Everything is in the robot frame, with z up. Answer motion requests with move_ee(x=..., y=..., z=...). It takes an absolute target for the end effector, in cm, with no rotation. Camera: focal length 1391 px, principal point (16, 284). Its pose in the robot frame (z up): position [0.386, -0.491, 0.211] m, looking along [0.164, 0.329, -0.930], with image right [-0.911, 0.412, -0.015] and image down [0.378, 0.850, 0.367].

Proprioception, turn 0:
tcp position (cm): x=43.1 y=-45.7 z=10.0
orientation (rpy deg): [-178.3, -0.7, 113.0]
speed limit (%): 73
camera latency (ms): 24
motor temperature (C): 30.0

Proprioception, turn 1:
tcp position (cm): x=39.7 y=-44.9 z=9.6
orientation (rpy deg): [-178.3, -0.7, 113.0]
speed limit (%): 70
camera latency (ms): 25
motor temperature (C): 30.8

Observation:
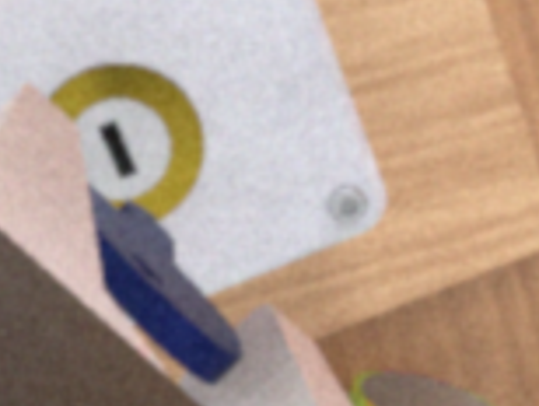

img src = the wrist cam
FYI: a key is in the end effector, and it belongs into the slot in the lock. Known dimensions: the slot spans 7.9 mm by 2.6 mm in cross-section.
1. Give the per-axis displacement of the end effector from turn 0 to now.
x=-3.4 y=0.8 z=-0.4
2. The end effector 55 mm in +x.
move_ee(x=45.2, y=-44.9, z=9.6)
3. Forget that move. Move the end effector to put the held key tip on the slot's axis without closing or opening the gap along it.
move_ee(x=39.8, y=-44.9, z=9.6)
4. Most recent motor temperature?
30.8 C
